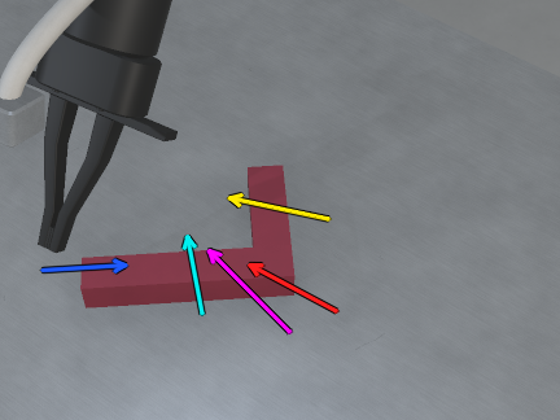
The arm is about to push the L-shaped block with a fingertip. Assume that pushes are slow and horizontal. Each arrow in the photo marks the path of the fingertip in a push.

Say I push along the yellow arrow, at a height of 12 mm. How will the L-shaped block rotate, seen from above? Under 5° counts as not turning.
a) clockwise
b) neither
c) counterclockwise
c
